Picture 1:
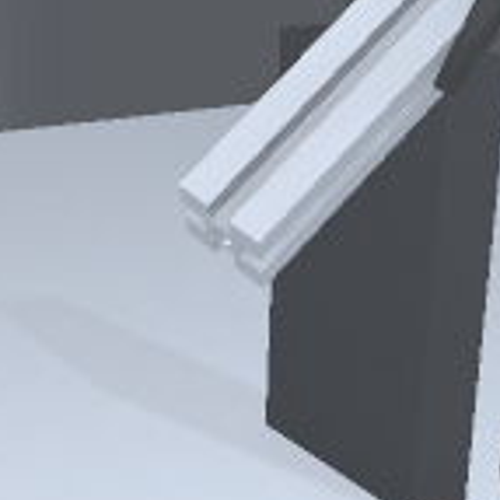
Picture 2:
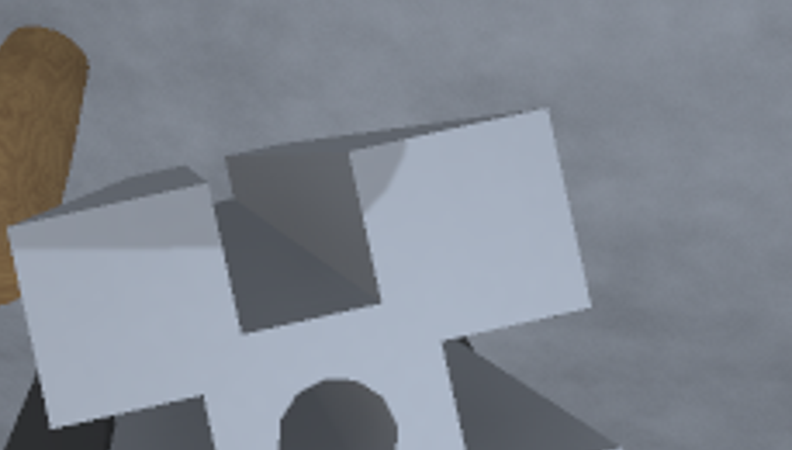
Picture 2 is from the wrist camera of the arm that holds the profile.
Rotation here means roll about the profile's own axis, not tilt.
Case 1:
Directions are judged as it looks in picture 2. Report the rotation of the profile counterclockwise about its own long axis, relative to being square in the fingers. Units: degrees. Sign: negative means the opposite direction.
11
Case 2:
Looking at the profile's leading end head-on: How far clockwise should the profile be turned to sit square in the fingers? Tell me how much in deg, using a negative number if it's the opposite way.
-11
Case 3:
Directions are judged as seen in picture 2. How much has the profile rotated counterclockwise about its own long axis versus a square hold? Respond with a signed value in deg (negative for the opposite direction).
11
